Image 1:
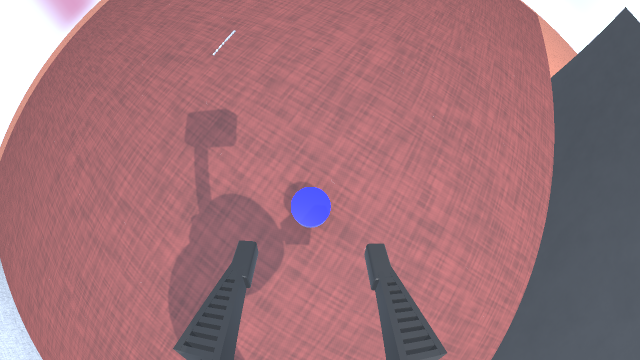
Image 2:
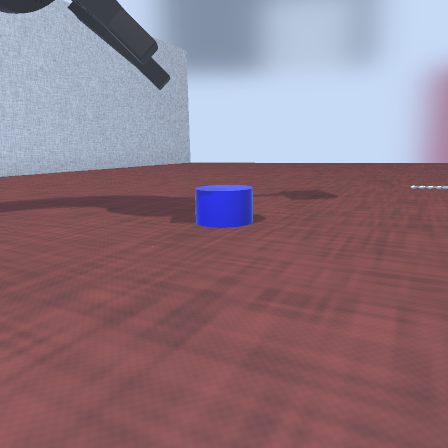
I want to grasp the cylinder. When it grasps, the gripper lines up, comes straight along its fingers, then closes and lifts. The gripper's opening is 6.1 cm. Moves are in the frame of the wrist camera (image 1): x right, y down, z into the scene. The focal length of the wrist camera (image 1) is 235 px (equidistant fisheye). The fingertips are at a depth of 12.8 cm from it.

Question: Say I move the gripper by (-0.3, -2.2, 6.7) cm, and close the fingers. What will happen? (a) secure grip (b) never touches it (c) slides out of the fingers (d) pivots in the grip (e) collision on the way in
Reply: b
